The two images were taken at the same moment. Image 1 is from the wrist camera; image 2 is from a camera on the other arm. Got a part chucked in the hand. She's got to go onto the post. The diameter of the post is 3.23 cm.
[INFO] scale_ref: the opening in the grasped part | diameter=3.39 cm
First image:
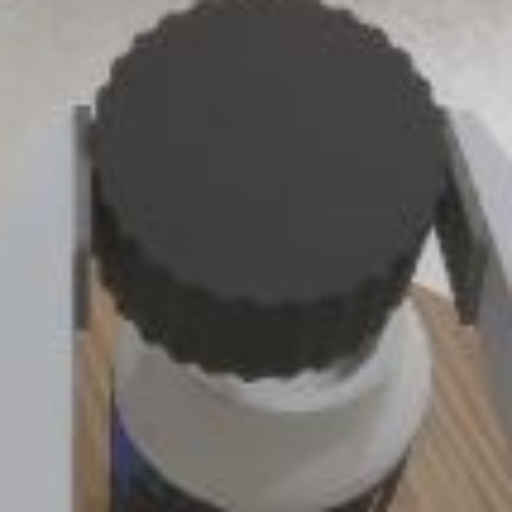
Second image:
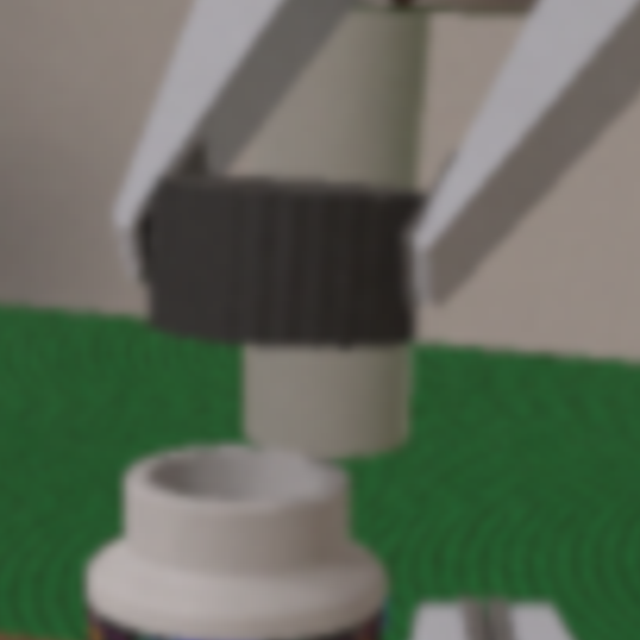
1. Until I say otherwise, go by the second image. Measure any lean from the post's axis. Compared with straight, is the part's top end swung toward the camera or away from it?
The top end is swung away from the camera.
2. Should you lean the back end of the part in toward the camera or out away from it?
toward
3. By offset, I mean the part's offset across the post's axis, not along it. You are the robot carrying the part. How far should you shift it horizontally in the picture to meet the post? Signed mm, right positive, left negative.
-6.0 mm
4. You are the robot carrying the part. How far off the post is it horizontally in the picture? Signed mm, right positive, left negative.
+6.0 mm
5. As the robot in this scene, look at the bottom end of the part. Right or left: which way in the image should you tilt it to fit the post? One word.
right
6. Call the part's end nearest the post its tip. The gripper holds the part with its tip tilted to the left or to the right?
The tip is tilted to the left.
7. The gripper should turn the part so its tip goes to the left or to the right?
So the tip goes to the right.
